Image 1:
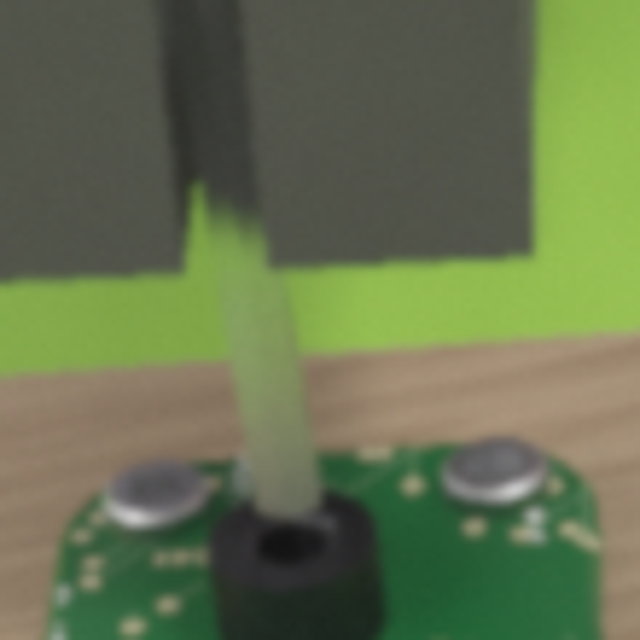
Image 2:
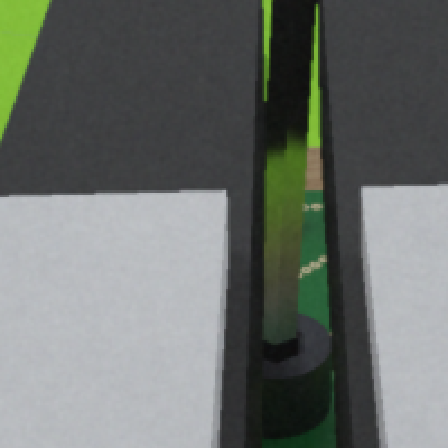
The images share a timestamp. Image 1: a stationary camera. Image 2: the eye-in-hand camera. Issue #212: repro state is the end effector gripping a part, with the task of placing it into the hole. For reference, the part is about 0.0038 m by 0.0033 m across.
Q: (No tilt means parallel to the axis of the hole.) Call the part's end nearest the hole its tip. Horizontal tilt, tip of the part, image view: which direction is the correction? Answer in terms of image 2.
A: Right

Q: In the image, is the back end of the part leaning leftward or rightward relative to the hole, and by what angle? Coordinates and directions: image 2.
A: Rightward, 2.6°

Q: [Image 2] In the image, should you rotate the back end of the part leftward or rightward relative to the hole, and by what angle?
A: Leftward, 2.6°

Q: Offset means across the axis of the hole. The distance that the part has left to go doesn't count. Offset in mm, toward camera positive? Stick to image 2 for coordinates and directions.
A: 0.8 mm

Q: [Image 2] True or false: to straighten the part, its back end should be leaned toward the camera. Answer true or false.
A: false

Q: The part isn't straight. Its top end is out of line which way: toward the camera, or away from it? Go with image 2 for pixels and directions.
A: toward
